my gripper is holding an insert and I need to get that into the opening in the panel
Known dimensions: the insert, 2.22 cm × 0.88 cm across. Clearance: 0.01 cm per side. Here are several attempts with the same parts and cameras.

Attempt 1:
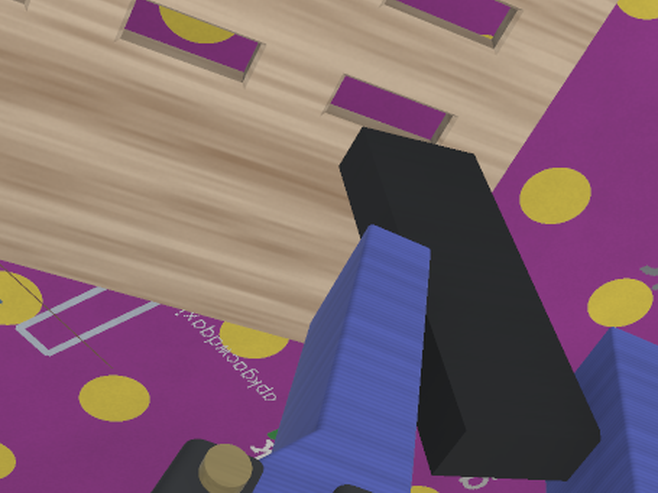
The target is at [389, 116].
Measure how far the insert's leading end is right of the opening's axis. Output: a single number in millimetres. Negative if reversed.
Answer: 2.6
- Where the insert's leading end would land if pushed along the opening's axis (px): [401, 93]

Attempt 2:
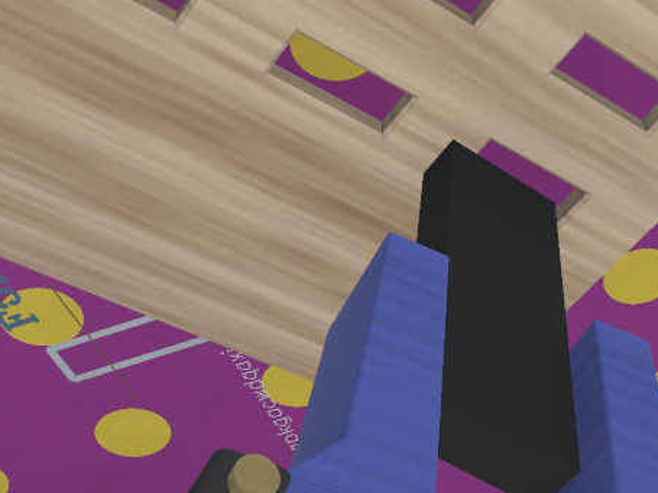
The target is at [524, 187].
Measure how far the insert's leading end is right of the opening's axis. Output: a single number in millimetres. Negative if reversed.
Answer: -6.0
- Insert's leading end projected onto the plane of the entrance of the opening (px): [488, 181]

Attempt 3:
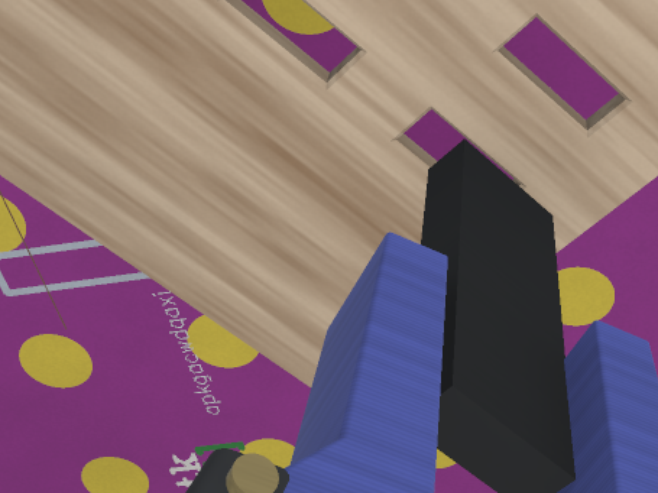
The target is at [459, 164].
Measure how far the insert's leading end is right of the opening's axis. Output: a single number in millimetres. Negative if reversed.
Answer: 5.9
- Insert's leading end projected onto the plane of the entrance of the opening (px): [491, 174]

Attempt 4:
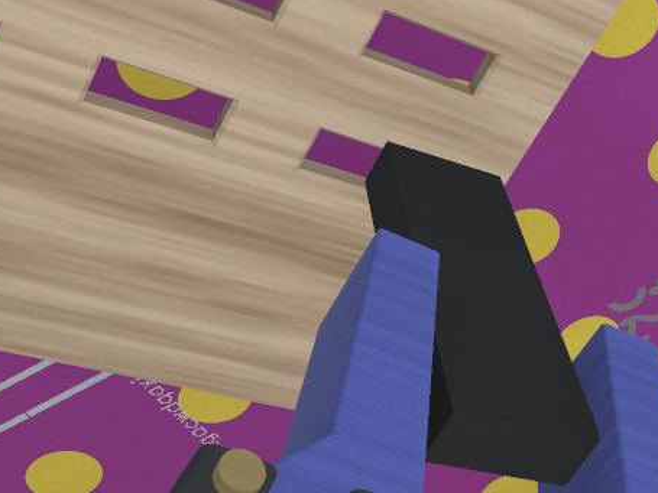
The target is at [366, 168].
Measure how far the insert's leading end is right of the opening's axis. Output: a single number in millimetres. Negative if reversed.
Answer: 11.1
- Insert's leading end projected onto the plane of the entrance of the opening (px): [422, 139]

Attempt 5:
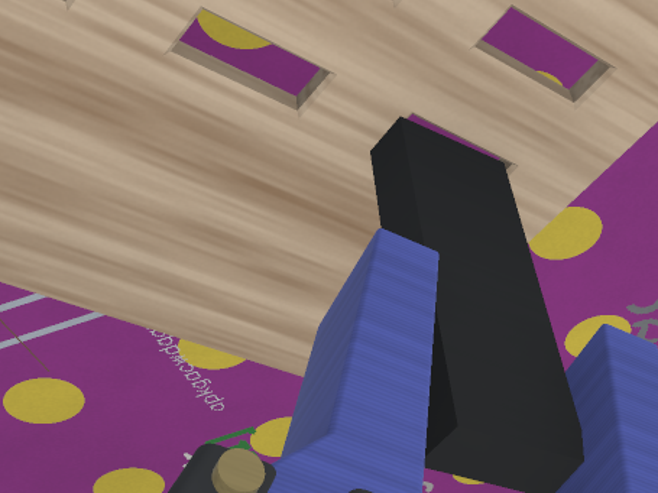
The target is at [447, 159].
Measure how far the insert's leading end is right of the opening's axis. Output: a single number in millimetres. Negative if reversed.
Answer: -1.5
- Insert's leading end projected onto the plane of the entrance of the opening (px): [438, 156]
